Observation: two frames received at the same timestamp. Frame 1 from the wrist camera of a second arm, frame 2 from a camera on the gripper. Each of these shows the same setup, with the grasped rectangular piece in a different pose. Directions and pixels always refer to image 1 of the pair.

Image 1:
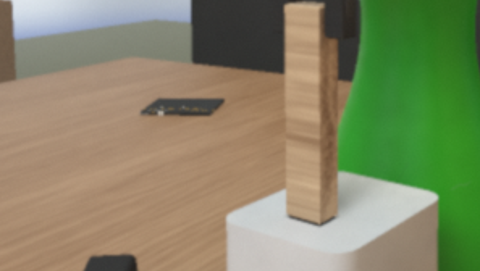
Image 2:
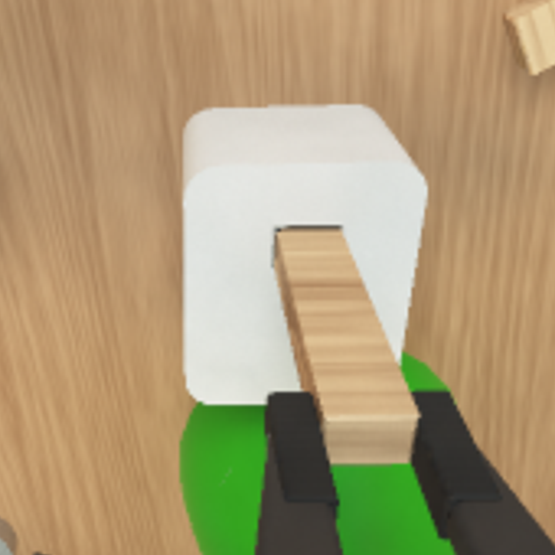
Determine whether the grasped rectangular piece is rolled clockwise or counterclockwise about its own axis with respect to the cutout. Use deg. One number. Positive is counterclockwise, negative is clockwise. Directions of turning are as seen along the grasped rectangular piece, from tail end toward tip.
0
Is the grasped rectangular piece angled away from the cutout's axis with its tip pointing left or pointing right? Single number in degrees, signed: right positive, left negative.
0
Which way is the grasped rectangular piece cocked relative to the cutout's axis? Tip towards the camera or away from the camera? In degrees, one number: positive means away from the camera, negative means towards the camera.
0

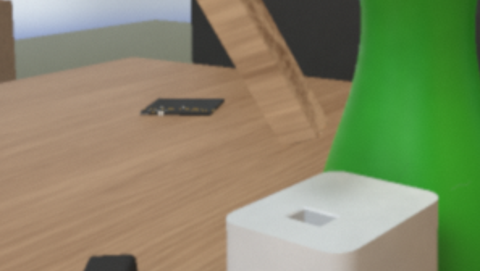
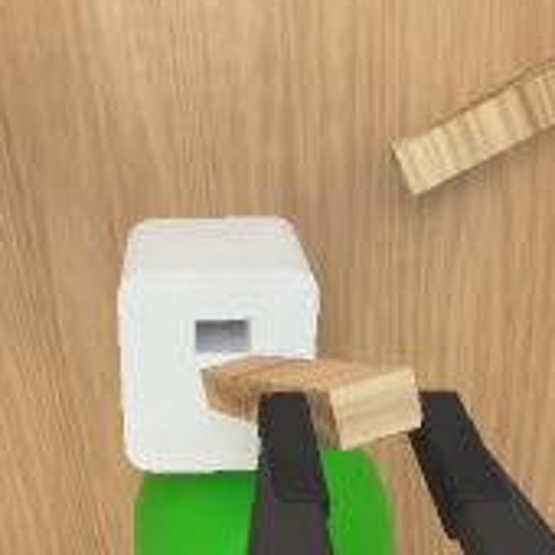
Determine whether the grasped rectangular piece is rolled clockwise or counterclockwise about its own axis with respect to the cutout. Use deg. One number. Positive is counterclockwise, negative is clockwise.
10
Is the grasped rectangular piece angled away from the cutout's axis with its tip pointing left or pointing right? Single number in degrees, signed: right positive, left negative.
27
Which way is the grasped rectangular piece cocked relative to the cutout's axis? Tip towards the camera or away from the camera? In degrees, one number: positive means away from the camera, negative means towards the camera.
9
